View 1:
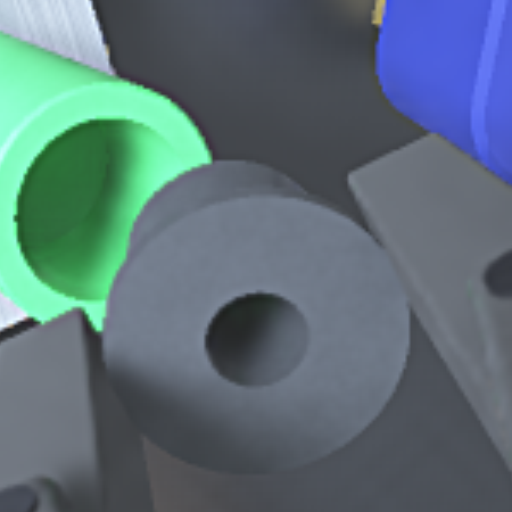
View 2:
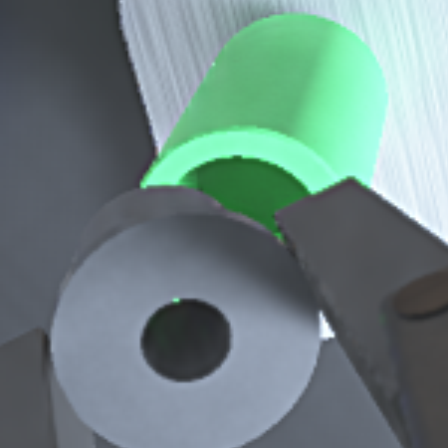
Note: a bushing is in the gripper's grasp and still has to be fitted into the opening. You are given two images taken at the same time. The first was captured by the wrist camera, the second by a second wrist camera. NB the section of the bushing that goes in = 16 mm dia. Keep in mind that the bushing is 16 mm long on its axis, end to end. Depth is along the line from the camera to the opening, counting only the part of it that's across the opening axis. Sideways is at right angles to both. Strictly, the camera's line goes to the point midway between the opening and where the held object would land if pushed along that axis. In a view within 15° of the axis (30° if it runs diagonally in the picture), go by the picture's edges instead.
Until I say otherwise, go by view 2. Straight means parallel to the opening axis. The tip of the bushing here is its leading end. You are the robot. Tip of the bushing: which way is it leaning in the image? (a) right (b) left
b

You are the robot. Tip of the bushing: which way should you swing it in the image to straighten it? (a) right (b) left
a

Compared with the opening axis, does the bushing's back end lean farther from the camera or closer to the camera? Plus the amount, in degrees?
Closer, 12°

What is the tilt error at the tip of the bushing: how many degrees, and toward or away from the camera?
12° away from the camera
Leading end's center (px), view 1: [226, 255]
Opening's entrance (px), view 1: [103, 210]
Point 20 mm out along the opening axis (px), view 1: [210, 274]
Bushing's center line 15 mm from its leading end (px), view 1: [254, 334]
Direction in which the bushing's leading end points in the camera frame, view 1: [-0.02, -0.37, 0.93]
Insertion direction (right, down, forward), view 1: [-0.35, -0.25, 0.90]
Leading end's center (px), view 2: [160, 267]
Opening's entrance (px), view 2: [241, 233]
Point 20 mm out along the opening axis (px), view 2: [202, 329]
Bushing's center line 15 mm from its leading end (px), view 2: [184, 335]
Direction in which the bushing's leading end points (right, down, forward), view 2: [-0.02, -0.37, 0.93]
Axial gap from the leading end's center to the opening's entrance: 12.1 mm
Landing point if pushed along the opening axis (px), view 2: [186, 214]
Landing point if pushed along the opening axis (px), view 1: [161, 218]

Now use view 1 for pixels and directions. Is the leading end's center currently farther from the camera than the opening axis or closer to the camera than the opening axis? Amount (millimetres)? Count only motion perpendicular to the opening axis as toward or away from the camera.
Farther, 5.3 mm

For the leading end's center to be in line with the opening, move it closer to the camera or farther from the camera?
Closer

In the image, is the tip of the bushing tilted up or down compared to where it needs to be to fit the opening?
up

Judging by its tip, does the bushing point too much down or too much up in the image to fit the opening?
up
